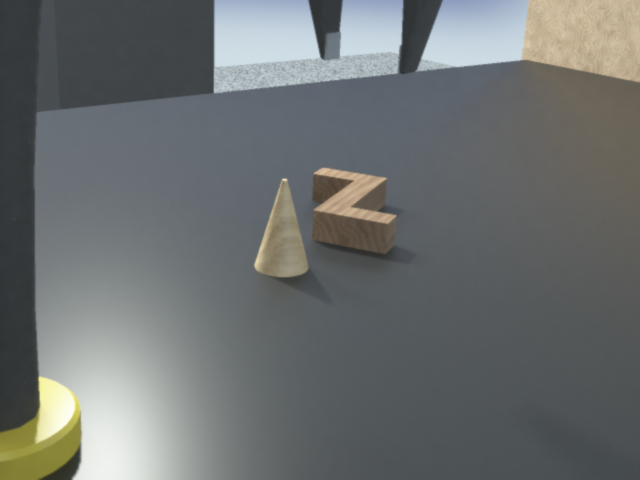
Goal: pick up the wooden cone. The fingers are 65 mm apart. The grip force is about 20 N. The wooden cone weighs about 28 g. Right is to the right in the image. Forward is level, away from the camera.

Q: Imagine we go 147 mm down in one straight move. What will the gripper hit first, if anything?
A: Nothing
